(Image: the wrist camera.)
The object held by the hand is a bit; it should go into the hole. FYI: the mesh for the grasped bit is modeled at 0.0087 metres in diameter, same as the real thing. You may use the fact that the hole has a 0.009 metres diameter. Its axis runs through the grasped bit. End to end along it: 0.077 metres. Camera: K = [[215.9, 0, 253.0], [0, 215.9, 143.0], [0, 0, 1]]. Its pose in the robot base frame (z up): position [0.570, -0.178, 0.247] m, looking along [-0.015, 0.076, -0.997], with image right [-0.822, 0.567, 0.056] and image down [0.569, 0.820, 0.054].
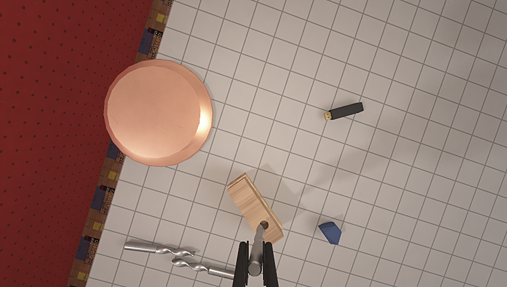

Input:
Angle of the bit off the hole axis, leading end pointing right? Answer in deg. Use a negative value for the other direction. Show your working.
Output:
Leading end at (261, 228)
50 mm back along its center line: (257, 250)
If it were straight, that would be at (262, 253)
The difference has a component of 4.9 px left
At about 1.43 px/mm, that's 4.9 / 1.43 = 3.4 mm
Its rear end leans asin(3.4 / 50) = 4° that way, so its leading end points right
Answer: 4
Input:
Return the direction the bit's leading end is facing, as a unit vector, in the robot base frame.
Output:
[-0.04, 0.20, -0.98]
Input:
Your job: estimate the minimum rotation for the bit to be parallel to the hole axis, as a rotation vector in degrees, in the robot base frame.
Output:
[-4, -2, 0]
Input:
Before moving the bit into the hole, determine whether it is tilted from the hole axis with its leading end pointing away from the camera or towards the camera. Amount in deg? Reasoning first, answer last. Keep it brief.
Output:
If it were straight, the bit would be seen about 19° from end-on
It's seen about 17° from end-on
Its rear end leans 19 - 17 = 2° towards the camera, so its leading end points away from the camera
Answer: Away, 2 deg
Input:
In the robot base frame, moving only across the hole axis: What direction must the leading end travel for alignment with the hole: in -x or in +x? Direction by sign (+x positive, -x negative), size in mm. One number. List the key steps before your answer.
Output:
Move right ≈ 2.8 mm, along [-0.86, 0.50, 0.06]
Move away from the camera ≈ 0.5 mm, along [0.50, 0.86, 0.11]
x: 2.8 × -0.86 + 0.5 × 0.5 = -2.2 mm
Answer: -2.2
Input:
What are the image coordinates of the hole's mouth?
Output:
(264, 225)
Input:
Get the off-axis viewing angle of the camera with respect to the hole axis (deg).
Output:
18 deg
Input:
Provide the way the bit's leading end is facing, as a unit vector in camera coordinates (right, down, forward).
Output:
[0.09, 0.09, 0.99]
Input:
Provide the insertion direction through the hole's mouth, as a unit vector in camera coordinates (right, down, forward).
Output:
[0.02, 0.05, 1.00]
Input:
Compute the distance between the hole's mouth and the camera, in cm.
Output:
22.6 cm
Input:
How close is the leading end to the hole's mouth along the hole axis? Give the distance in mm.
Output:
Can't tell exactly at this size: roughly 0 to 20 mm. A closer look would settle it.
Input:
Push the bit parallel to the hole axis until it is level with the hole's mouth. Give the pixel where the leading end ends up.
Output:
(261, 224)
